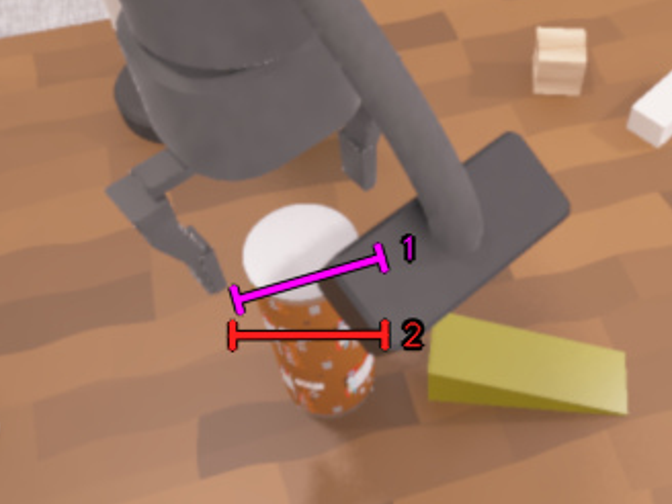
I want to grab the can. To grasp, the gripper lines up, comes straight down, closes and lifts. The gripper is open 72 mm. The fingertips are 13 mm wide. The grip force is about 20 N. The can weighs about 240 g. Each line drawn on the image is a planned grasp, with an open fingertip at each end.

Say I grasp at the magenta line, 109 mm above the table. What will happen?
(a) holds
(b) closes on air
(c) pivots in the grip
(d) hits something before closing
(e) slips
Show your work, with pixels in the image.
Open fingertips: (237, 300) and (381, 257)
Way in: clear.
The fingers overlap it by 25 mm from their tips.
Width at the pads: 52 mm
Once gripped, the pads press on it head-on.
Weight: about 240 g
Center of mass: (318, 321), 1 mm horizontally from the middle of where it's gripped
The pads can hold that.
Answer: a
